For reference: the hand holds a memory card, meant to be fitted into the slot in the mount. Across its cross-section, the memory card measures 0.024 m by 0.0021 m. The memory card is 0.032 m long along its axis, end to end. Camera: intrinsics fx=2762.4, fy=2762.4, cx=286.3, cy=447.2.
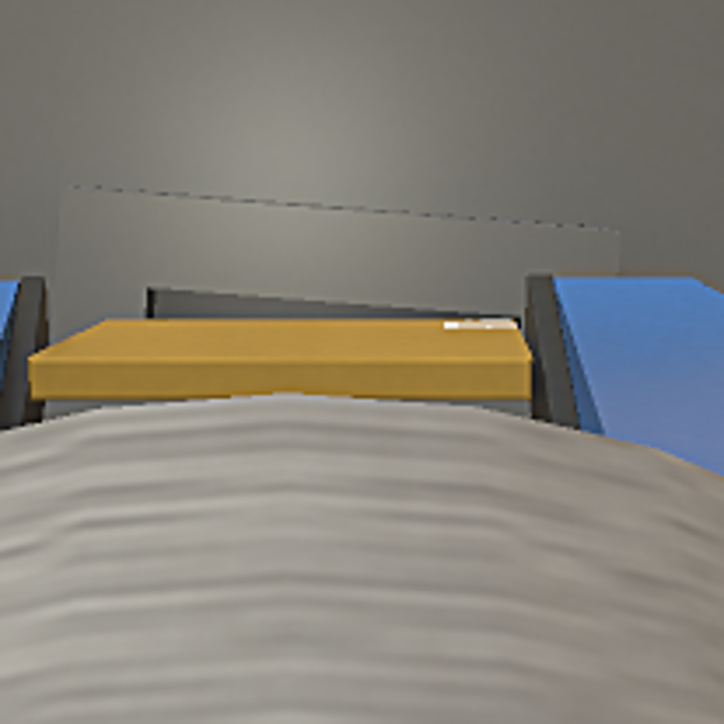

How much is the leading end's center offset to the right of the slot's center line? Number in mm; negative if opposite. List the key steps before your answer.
Leading end at (309, 337), slot at (332, 322)
Gap along the axis ≈ 18.3 mm
Pushed straight in, it lands at (307, 321)
Its miss has a component of 25.6 px to the left
Scale that way ≈ 15.26 px/mm
Offset = 25.6 / 15.26 = 1.7 mm
=> -1.7
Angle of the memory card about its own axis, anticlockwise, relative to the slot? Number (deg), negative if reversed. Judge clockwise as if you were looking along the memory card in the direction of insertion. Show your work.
Across its leading end, its midline runs from (107, 337) to (513, 337)
Matched to the slot, that would run from (107, 320) to (513, 354)
So it's rolled about 5° anticlockwise
=> +5
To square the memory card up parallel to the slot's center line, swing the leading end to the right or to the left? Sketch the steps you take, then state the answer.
Leading end at (309, 337)
30 mm back along its center line: (281, 376)
If it were straight, that would be at (315, 374)
The difference has a component of 34.0 px to the left
At about 20.76 px/mm, that's 34.0 / 20.76 = 1.6 mm
Its tail end leans asin(1.6 / 30) = 3° that way, so its leading end points to the right
=> left
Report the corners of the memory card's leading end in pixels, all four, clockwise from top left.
(107, 320), (513, 319), (513, 355), (107, 355)
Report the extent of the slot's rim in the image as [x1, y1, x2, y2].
[144, 287, 521, 357]
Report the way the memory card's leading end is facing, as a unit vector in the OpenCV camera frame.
[0.05, -0.10, 0.99]
